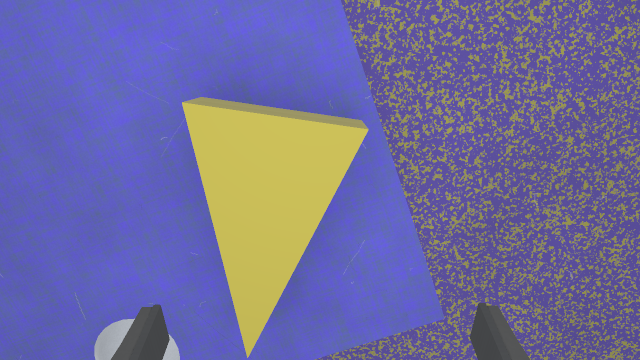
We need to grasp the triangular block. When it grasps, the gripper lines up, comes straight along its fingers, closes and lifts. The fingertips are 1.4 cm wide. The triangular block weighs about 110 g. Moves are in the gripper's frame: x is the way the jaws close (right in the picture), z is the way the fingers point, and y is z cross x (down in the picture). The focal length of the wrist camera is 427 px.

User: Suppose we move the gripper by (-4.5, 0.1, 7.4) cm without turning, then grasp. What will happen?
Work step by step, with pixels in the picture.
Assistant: Open fingertips: (114, 189) and (316, 189)
Their height above the table: 1.8 cm
Way in: a finger hits the triangular block at (317, 218).
Answer: A finger hits the triangular block on the way in.
